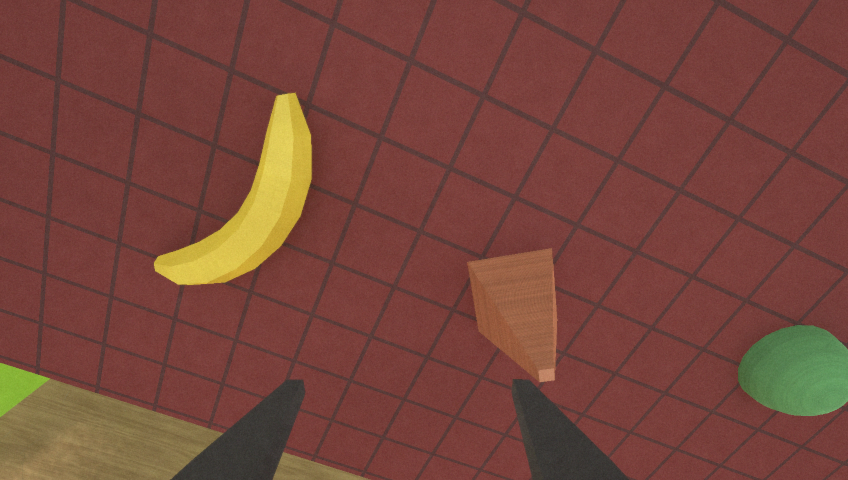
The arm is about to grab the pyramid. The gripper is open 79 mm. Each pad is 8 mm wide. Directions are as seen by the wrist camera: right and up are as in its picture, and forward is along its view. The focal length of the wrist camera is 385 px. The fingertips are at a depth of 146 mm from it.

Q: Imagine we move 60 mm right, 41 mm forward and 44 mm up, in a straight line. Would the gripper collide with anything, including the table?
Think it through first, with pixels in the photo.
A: Path of the gripper's tip: (407, 385) to (533, 262)
Height above the table: 90 mm to 35 mm
Nothing is in the way.
Answer: No

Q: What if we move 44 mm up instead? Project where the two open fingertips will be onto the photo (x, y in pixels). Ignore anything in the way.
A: (304, 271) and (512, 270)

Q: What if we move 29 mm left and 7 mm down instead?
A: (227, 404) and (434, 404)
